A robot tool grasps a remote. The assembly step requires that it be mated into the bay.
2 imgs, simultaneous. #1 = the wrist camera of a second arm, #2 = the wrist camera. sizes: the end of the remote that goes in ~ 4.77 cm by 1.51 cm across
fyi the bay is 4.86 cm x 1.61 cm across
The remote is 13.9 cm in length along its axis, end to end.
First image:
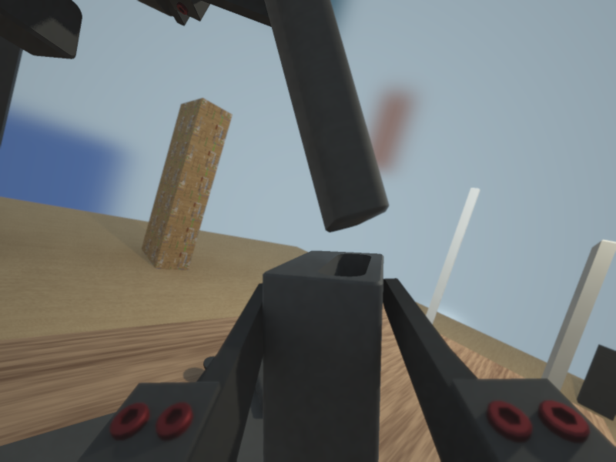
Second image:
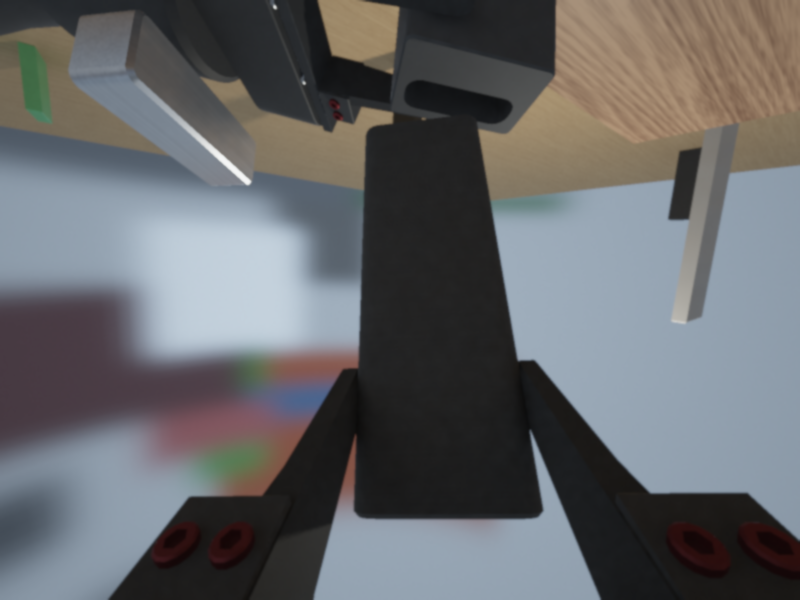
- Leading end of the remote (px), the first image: [351, 224]
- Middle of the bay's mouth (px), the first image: [348, 262]
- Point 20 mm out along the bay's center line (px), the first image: [349, 213]
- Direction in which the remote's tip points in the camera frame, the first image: [0.25, 0.97, -0.07]
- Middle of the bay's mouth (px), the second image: [458, 103]
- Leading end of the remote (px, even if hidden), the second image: [420, 133]
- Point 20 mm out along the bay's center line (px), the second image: [455, 145]
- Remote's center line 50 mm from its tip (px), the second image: [427, 229]
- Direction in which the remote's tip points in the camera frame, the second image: [-0.02, -0.91, 0.41]
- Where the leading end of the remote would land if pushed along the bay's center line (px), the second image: [423, 100]
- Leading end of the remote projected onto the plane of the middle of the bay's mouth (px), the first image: [350, 270]
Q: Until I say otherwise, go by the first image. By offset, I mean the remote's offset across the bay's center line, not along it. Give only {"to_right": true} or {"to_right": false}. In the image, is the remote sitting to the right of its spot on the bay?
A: {"to_right": true}
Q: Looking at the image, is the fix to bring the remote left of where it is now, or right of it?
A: The fix is to bring it left.
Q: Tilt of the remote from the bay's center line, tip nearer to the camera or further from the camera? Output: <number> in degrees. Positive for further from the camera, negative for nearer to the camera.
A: -4.9
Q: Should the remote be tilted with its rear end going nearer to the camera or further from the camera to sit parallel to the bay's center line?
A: Nearer
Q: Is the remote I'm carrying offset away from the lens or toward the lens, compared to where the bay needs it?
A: It's offset toward the lens.
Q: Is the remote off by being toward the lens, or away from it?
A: Toward the lens, 15.5 mm.
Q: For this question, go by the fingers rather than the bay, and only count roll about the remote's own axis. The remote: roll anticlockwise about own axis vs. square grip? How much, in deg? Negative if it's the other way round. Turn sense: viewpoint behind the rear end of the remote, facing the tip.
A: 0.0
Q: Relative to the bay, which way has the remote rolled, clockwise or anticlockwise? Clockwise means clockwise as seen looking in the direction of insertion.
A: Anticlockwise
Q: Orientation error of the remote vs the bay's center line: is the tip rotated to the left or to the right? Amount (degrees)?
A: Right, 16.0°
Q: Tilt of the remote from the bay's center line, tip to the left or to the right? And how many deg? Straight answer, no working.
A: Right, 16.0°
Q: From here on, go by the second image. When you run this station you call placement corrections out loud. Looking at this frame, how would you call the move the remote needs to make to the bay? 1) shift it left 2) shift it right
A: 2
